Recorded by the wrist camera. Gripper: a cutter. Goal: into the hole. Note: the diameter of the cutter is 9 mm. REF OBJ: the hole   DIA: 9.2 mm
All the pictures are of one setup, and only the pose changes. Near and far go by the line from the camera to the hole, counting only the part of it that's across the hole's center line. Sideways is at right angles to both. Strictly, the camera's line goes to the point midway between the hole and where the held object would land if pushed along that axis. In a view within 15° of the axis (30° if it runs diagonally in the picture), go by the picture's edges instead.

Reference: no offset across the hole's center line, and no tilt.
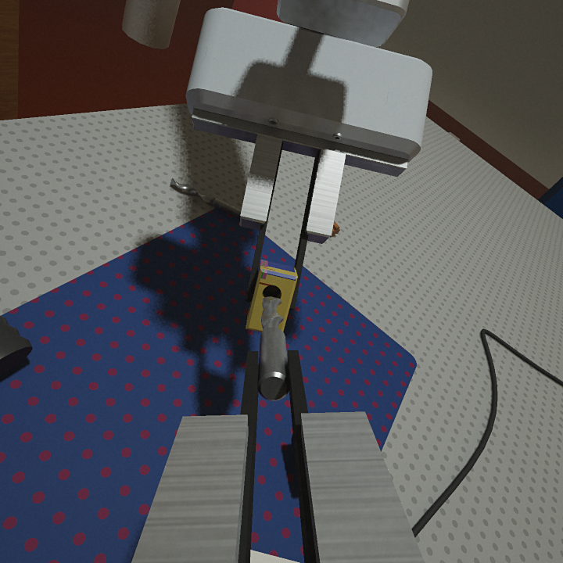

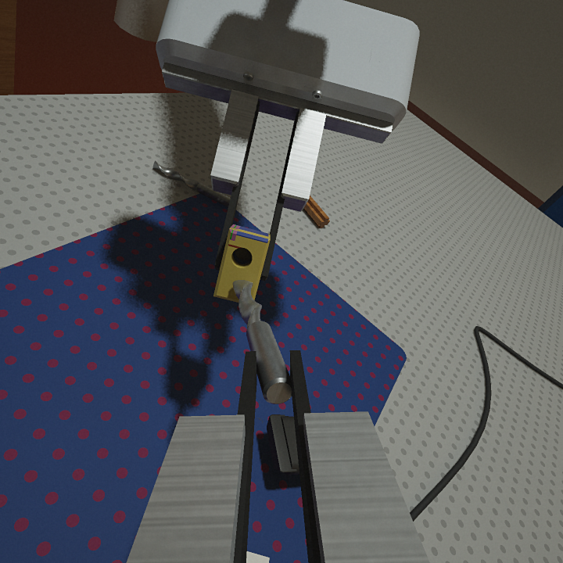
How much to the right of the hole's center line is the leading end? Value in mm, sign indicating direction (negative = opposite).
0.2
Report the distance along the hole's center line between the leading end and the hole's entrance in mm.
Can't tell exactly when looking along the axis: roughly 0 to 8 mm. A look from the side would settle it.

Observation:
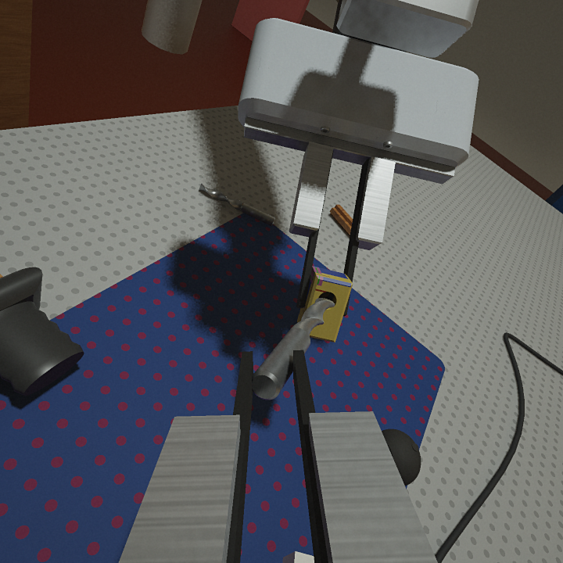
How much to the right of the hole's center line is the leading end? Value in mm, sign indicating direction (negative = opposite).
-1.2
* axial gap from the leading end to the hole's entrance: 15.5 mm

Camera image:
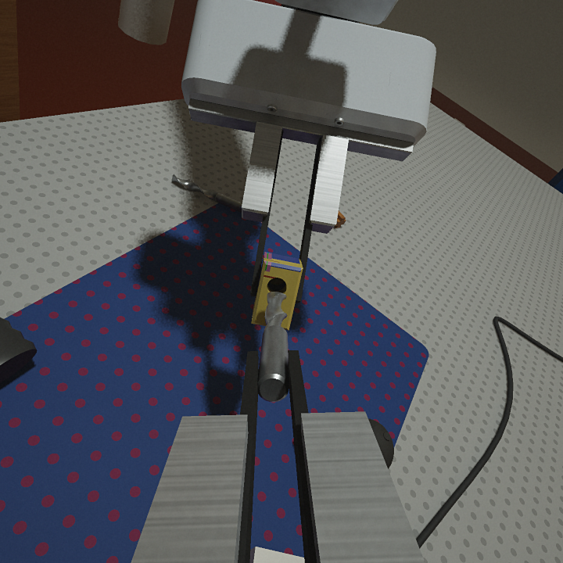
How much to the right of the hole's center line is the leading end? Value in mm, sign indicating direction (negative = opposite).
-0.1
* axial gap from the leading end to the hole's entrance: 5.8 mm

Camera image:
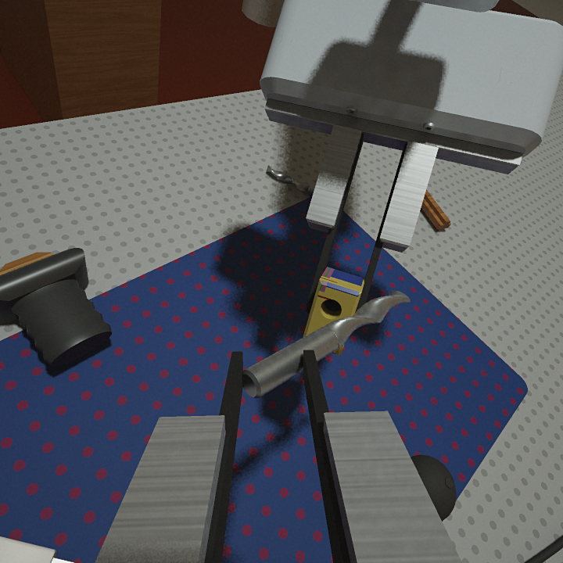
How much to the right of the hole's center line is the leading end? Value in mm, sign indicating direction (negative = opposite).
26.4
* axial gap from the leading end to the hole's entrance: 2.4 mm

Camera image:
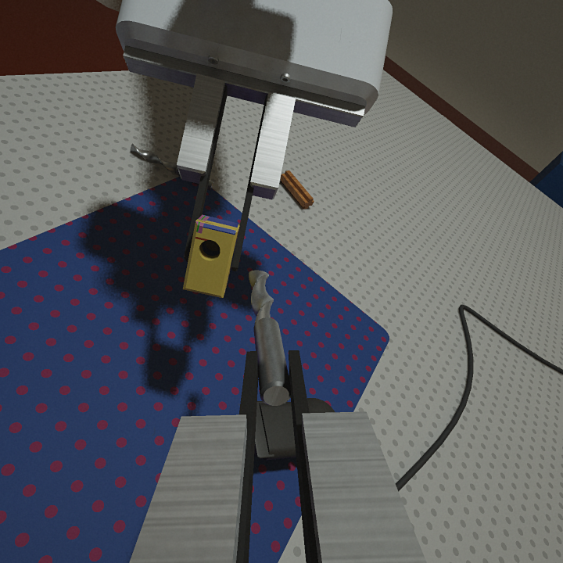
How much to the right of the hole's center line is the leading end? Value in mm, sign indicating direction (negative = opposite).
21.1
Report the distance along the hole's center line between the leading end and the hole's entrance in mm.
Can't tell exactly when looking along the axis: roughly 0 to 7 mm. A look from the side would settle it.
